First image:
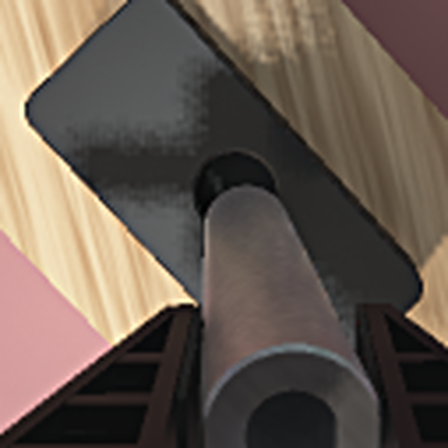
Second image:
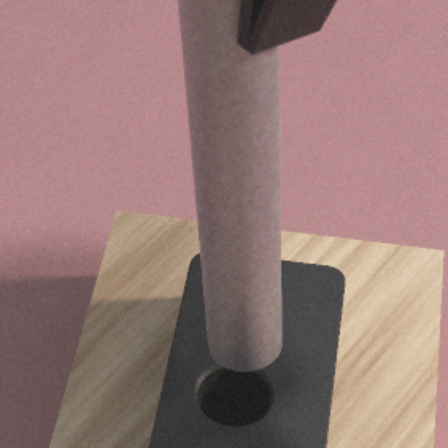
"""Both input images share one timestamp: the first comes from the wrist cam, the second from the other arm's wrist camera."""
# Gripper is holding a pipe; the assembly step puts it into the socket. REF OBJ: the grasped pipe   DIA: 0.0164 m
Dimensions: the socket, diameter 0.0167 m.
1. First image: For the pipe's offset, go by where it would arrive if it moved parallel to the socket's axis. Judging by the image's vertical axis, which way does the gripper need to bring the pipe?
Up

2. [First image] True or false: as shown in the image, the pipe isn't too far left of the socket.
True

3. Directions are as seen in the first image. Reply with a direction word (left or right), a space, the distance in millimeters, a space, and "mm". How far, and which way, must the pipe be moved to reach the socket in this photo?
left 3 mm

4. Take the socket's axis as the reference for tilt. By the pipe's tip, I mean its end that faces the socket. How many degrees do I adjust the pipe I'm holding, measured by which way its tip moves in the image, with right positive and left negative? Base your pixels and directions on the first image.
6°
